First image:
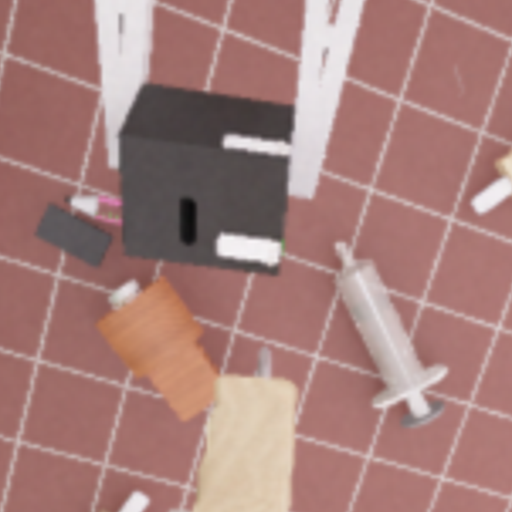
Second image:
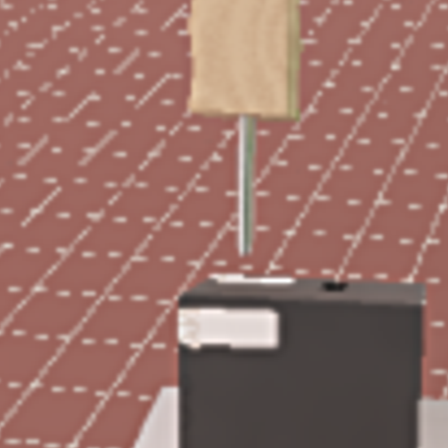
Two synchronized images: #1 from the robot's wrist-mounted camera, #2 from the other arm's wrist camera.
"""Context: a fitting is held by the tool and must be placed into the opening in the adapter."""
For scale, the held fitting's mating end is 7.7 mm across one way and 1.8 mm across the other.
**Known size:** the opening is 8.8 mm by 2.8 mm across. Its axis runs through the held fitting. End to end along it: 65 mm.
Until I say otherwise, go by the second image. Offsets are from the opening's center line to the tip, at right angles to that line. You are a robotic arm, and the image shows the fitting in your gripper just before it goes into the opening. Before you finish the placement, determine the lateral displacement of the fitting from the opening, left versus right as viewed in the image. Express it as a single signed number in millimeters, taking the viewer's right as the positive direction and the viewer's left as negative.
-11.2 mm
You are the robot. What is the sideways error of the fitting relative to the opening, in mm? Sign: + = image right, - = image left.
-11.2 mm
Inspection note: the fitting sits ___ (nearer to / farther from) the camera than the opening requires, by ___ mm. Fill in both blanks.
Farther from, 26.6 mm
